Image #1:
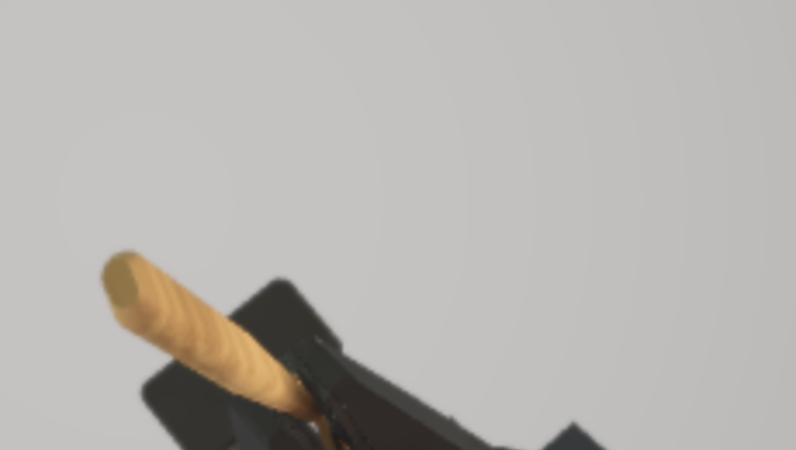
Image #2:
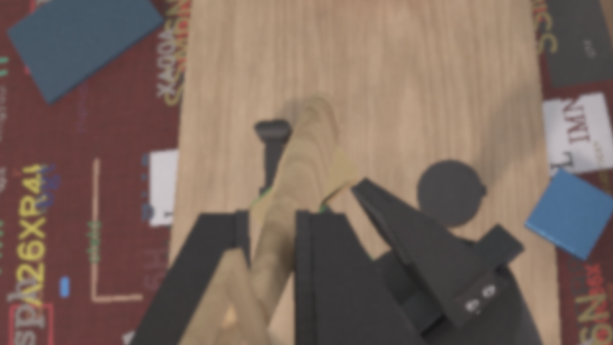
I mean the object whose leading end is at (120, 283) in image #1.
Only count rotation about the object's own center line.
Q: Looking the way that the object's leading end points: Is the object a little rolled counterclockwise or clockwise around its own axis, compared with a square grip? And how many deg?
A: counterclockwise, 16.2°
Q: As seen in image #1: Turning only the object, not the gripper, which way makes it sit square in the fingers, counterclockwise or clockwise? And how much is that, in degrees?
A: counterclockwise, 16.2°
